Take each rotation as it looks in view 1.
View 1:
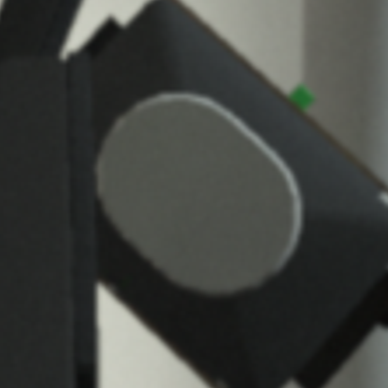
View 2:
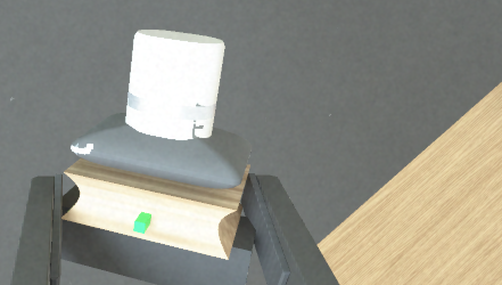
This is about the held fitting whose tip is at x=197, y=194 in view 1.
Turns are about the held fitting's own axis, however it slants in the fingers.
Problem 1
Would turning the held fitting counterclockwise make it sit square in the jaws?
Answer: yes
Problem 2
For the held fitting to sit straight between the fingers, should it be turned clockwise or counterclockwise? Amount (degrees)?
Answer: counterclockwise, 23°
